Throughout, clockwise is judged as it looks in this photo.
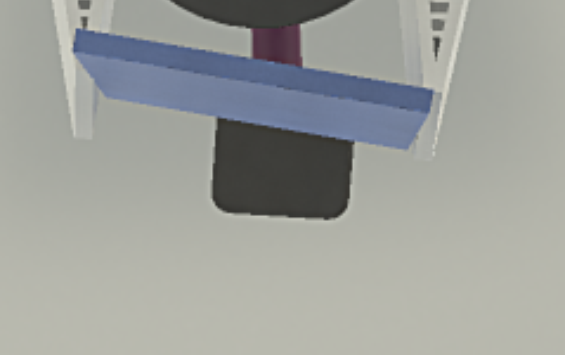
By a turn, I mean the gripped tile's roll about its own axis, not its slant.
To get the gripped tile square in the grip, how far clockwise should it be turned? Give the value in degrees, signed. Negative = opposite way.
-7

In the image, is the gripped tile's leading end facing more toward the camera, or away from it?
toward

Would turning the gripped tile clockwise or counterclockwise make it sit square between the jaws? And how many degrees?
counterclockwise, 7 degrees
